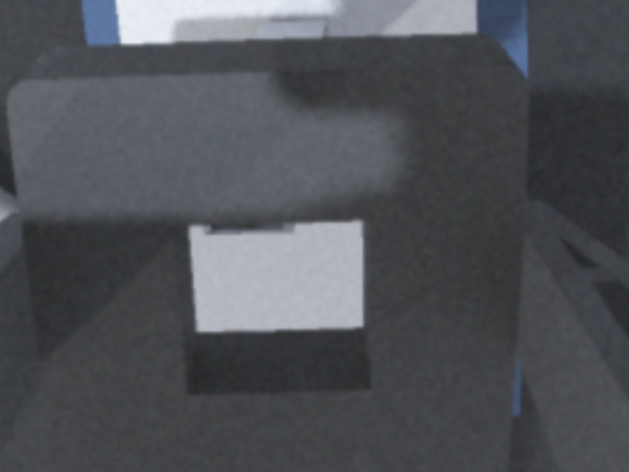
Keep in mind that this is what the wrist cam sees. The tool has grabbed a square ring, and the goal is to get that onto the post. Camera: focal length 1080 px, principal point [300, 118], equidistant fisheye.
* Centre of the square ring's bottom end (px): [276, 254]
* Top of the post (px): [243, 196]
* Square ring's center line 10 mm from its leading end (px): [275, 293]
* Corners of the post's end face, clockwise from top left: [203, 162], [277, 160], [283, 229], [210, 230]
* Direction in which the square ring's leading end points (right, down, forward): [-0.01, -0.30, 0.95]
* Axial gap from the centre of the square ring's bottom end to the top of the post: 6 mm
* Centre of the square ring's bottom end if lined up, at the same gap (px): [235, 217]
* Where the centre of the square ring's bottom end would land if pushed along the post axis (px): [282, 232]

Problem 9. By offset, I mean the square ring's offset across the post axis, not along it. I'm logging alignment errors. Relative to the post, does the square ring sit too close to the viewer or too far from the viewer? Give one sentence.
It sits too far from the viewer.

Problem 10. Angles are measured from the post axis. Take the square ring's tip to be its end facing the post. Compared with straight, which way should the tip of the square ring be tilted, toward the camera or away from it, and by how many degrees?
Toward the camera, 4°

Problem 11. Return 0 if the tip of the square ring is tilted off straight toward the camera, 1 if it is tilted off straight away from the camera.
1

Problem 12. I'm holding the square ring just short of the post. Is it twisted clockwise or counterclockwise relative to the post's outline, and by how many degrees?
Clockwise, 2 degrees.
